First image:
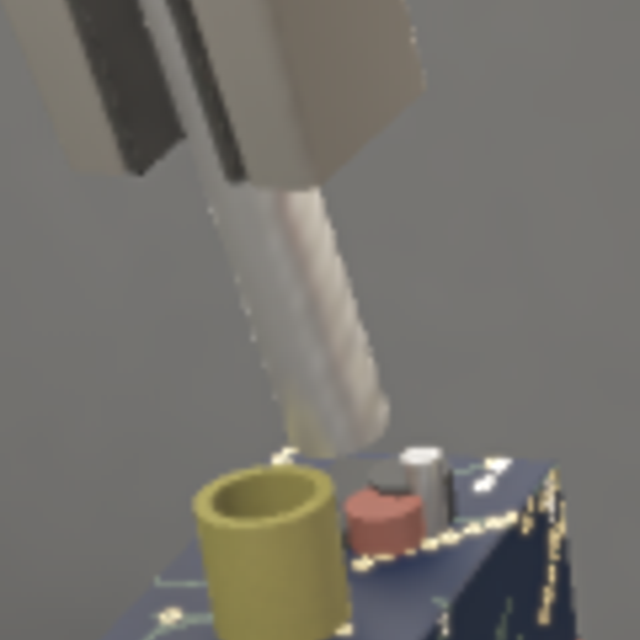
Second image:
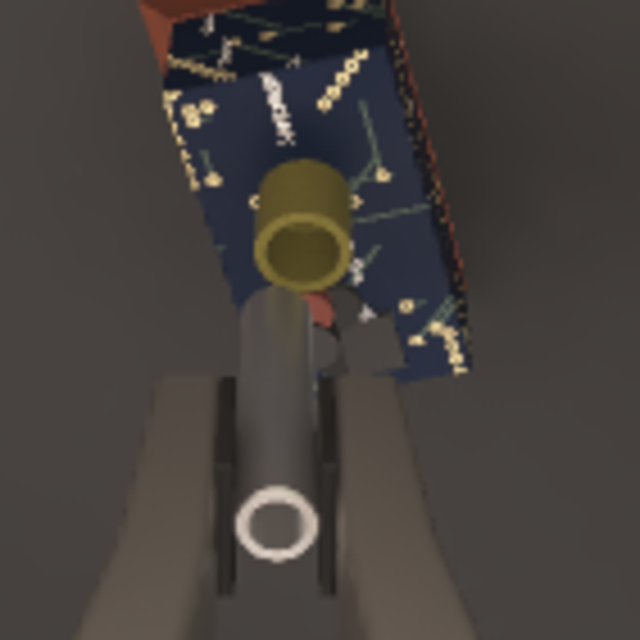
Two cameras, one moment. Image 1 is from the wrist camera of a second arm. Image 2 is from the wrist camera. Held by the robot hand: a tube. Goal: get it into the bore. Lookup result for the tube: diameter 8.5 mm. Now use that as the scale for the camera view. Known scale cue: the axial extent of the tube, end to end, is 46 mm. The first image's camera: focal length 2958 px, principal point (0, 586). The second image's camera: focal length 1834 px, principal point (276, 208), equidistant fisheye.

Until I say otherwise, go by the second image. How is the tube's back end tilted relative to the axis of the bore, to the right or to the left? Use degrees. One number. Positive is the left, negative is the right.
-1.2
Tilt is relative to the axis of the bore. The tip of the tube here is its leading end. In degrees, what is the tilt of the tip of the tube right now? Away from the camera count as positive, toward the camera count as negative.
+11.1°
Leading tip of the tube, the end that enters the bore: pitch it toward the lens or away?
Toward the lens
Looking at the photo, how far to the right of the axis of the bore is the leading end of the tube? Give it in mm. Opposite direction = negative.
-2.9
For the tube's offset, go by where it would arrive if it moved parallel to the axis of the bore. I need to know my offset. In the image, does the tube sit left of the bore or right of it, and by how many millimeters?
Left of it, 2.9 mm
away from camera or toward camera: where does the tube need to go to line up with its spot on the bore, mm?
toward camera, 7.3 mm
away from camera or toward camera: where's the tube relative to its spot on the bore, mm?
away from camera, 7.3 mm
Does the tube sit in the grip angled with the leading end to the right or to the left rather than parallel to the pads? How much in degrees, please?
0.0 degrees
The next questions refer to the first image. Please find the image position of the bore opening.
(263, 495)
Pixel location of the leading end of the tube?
(340, 428)
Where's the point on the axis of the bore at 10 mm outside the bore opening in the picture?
(245, 384)
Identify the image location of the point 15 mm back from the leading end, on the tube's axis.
(290, 275)
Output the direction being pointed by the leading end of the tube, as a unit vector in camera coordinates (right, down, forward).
[0.33, 0.79, 0.52]
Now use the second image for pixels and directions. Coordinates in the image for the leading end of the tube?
(276, 318)
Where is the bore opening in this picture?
(303, 253)
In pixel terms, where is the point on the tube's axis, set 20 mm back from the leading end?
(276, 399)
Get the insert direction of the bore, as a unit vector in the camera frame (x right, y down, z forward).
[0.03, -0.56, 0.83]
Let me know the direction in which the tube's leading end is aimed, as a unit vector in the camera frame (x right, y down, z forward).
[0.00, -0.39, 0.92]
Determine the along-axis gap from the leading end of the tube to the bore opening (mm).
3.4
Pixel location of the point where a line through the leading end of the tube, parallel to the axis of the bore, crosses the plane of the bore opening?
(277, 301)
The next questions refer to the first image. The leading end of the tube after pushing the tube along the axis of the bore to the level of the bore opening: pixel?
(345, 465)
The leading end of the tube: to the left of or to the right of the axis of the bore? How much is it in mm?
7.1 mm right
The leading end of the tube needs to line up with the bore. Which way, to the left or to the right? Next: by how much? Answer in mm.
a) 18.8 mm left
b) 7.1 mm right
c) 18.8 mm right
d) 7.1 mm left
d
